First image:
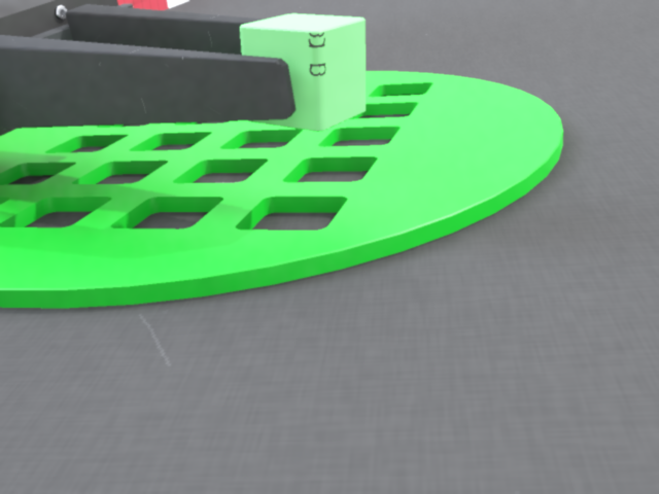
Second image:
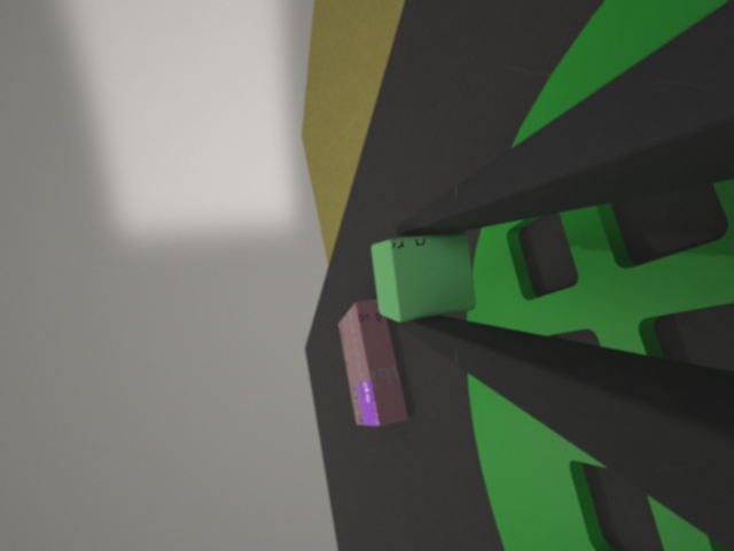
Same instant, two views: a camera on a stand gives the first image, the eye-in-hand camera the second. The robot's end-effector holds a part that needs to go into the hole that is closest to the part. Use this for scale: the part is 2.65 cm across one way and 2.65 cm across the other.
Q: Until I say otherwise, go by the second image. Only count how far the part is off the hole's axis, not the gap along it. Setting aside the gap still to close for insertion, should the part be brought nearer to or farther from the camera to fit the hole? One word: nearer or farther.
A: nearer
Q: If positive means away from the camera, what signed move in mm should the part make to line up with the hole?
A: -8 mm
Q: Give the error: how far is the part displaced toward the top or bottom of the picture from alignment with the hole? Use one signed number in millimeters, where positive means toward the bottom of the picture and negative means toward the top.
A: +2 mm
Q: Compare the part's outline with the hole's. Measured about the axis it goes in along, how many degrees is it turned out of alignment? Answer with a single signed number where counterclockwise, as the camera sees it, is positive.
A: -15 degrees
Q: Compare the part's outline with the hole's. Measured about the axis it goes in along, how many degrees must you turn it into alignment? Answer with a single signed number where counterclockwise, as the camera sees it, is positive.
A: +15 degrees
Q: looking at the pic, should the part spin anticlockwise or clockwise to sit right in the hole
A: anticlockwise
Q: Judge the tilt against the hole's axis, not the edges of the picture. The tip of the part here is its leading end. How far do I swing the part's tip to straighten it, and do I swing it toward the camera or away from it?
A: 5°, away from the camera
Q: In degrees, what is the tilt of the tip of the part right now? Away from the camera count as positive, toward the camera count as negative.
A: -5°
